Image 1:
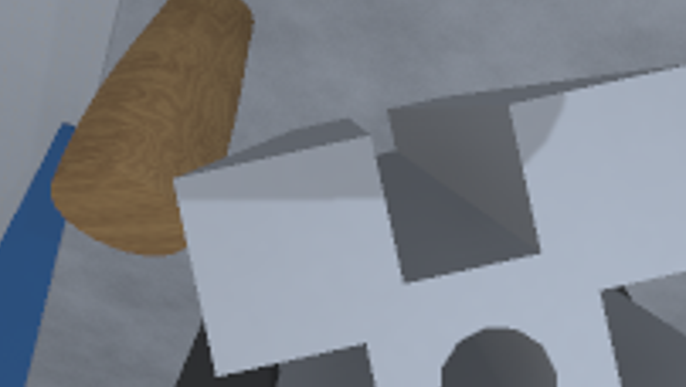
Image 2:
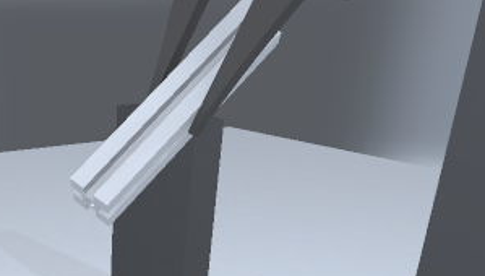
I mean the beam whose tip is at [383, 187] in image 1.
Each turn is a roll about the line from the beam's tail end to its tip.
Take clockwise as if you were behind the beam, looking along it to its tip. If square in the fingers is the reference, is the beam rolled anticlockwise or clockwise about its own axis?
Anticlockwise
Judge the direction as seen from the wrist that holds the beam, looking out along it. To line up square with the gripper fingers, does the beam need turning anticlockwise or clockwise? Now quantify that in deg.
Clockwise, 11.2 degrees
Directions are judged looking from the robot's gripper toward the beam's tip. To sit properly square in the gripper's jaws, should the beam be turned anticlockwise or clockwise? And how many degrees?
Clockwise, 11.2 degrees
